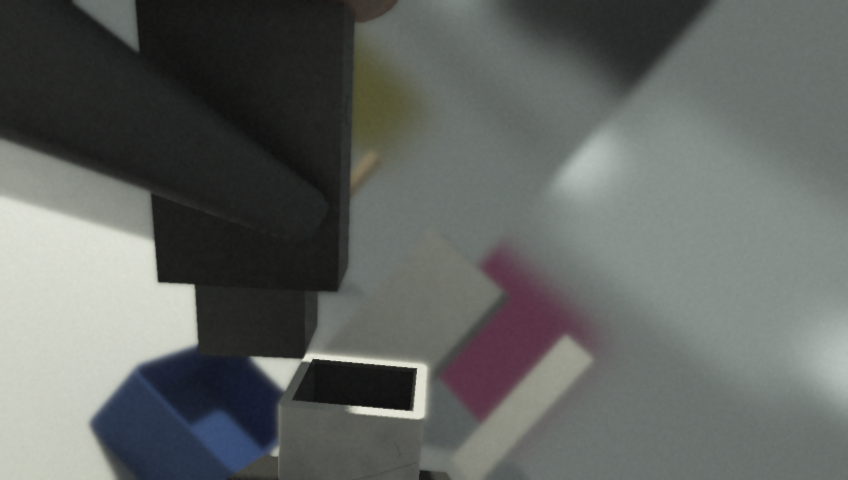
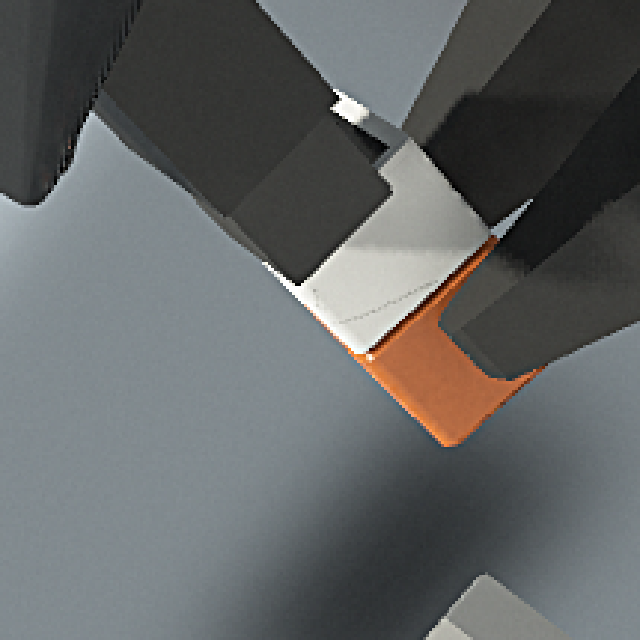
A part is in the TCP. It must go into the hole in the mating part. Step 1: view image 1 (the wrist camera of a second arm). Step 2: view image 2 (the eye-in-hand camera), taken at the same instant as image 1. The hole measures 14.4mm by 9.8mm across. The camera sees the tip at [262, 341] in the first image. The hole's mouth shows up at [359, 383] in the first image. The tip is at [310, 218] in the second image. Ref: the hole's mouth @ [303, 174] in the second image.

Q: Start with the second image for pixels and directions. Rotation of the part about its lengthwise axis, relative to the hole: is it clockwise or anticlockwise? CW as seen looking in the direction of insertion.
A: anticlockwise

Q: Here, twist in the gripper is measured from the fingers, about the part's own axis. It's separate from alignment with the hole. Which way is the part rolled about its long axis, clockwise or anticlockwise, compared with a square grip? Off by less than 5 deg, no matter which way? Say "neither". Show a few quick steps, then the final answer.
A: Across its tip, its midline runs from [266, 262] to [355, 173]
Square in the fingers, that would run from [280, 264] to [340, 171]
So it's rolled about 26° clockwise
So: clockwise

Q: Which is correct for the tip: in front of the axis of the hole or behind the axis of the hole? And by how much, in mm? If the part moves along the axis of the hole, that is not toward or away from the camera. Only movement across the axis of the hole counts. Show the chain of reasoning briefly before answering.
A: The second image: tip at [310, 218], hole at [303, 174]
The first image: tip at [262, 341], hole at [359, 383]
Let g be the gap along the axis, d the offset away from the second image's camera, and s the offset to the right in the second image
s ≈ -1.8 mm
In the second image it looks -2.7 mm out along the axis: 0.91 g + 0.41 d = -2.7
In the first image it looks -13.7 mm across the axis (right is positive): 0.98 d - 0.19 s = -13.7
Solving: g = 3.5 mm, d = -14.3 mm
So: 14.3 mm in front

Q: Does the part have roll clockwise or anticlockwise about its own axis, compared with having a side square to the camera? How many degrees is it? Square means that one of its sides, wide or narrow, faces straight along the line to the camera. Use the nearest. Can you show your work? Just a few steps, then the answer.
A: Across its tip, its midline runs from [266, 262] to [355, 173]
Square to the camera, that would run from [264, 260] to [357, 174]
So it's rolled about 6° anticlockwise
So: 6 deg anticlockwise

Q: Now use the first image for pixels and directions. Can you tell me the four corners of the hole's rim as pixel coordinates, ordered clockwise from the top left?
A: [315, 360], [414, 369], [409, 409], [296, 398]

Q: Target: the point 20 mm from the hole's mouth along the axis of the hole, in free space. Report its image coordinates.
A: [366, 240]

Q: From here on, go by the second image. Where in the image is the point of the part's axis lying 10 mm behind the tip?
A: [225, 125]

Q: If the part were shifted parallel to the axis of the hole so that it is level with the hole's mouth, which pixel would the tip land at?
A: [338, 248]

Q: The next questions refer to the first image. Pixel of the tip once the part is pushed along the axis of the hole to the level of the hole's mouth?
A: [262, 363]

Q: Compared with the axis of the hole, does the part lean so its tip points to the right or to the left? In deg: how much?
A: 1 deg right
